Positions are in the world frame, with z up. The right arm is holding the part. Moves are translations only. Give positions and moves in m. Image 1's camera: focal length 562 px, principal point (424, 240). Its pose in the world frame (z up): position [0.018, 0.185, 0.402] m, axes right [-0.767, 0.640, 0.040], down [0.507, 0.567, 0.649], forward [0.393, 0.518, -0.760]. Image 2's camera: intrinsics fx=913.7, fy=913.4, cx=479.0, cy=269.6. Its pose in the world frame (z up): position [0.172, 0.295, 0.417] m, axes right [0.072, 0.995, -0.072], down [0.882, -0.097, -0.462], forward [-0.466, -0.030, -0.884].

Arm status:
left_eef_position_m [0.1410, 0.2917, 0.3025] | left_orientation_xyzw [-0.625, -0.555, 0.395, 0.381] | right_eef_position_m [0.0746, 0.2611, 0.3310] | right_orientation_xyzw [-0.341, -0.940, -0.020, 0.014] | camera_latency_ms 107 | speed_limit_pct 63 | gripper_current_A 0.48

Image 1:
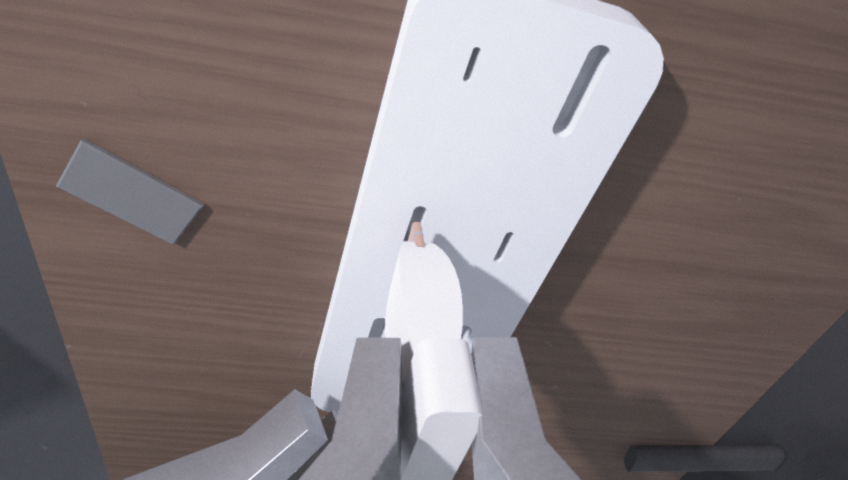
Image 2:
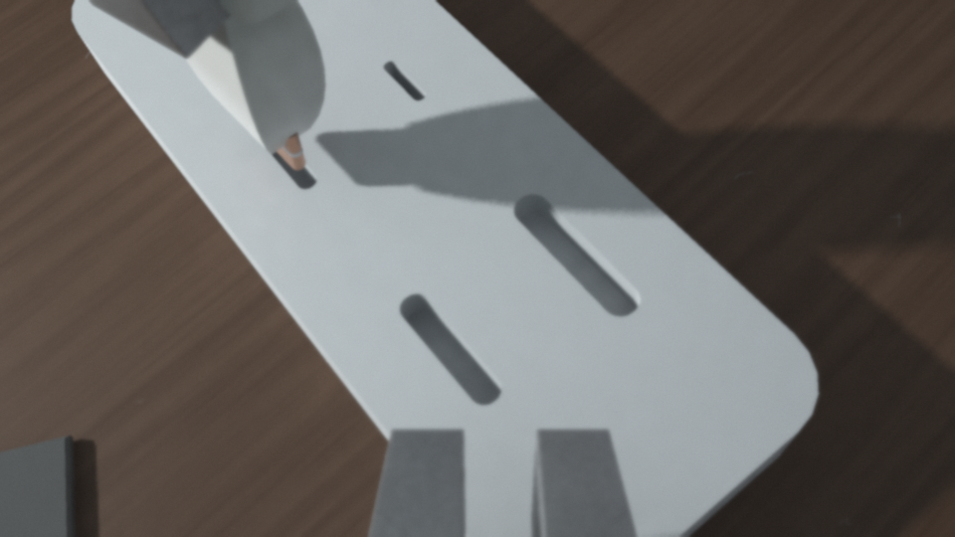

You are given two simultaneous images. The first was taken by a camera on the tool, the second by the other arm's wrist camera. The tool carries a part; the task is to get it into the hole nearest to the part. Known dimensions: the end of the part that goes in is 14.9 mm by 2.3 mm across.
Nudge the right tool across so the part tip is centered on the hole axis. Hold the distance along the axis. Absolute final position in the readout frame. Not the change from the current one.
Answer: [0.0741, 0.2615, 0.3310]
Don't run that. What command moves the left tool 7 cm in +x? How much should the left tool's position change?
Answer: [0.0700, 0.0000, 0.0000]
